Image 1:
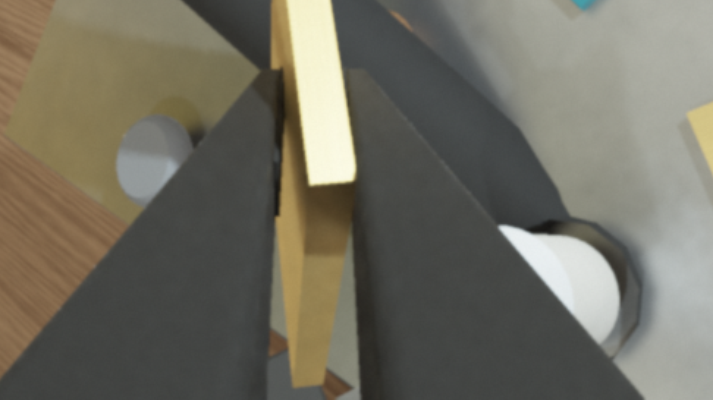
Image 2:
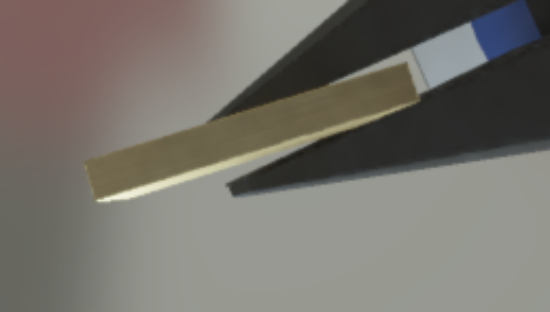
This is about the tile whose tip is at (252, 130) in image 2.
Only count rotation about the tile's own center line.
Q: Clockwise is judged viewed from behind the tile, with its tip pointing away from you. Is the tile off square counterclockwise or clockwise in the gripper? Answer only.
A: Counterclockwise

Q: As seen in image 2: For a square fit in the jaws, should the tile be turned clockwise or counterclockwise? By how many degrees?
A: Counterclockwise, 7°

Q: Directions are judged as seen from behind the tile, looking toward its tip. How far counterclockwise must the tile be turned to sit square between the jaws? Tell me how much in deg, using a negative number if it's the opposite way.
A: -7

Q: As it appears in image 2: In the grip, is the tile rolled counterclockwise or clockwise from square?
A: Clockwise
